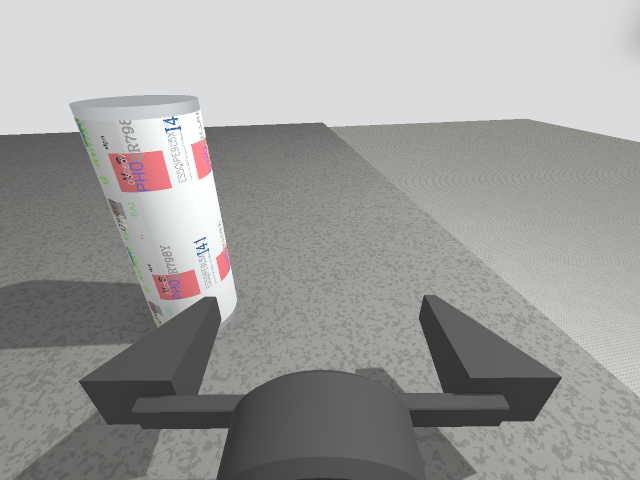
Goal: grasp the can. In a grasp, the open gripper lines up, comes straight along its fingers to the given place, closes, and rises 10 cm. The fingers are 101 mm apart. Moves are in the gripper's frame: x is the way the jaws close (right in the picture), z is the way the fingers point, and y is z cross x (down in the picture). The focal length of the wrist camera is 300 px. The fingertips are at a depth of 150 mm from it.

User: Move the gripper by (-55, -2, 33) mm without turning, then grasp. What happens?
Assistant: A finger hits the can on the way in.

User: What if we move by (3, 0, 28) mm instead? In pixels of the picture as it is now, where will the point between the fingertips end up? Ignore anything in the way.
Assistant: (324, 273)

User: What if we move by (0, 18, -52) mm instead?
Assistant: (321, 439)
